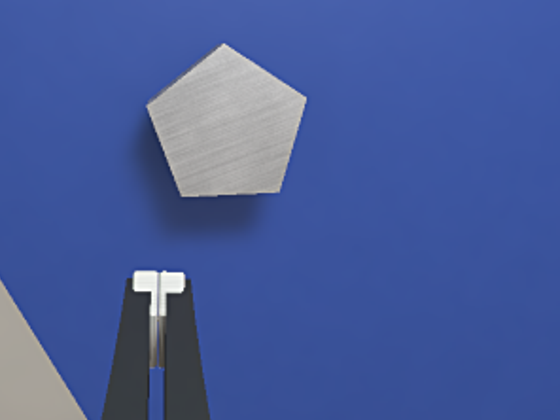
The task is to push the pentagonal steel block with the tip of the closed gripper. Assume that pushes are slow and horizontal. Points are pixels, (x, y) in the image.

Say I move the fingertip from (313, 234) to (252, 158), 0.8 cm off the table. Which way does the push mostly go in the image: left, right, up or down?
up

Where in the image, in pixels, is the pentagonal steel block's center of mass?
(223, 123)

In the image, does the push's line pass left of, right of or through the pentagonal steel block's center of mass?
Through it

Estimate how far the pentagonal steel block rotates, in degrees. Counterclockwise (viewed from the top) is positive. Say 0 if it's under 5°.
0
